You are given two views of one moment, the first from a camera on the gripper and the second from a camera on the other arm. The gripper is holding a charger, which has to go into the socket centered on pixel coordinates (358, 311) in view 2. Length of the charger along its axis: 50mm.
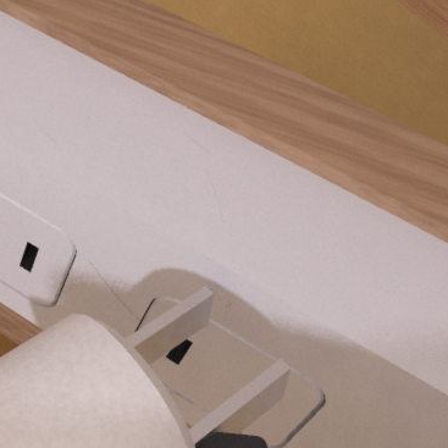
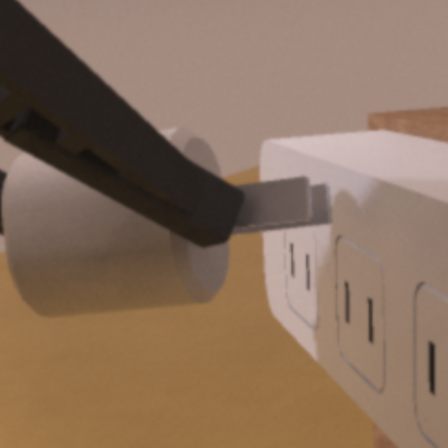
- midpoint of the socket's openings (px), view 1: (217, 374)
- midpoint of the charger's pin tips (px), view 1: (244, 338)
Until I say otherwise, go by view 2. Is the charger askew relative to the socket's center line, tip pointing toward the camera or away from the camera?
toward
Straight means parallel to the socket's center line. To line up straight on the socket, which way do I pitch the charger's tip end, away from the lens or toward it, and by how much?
Away from the lens, 27.6°
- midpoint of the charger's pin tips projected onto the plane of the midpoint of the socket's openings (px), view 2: (353, 197)
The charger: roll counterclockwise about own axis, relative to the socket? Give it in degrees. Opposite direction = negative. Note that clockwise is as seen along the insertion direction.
14.1
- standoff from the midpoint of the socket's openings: 5.2 mm
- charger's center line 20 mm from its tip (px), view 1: (125, 425)
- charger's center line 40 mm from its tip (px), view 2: (85, 230)
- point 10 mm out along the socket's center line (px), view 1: (196, 435)
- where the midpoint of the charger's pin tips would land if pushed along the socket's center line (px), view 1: (254, 307)
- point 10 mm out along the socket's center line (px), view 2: (296, 318)
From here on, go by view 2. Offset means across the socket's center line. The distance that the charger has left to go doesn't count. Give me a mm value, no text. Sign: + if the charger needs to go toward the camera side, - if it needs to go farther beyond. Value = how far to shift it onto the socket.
-2.3
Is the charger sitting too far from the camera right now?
No
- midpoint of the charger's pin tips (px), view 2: (320, 200)
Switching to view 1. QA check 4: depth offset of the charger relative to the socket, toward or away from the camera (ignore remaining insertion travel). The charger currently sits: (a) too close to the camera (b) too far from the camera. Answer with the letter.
a
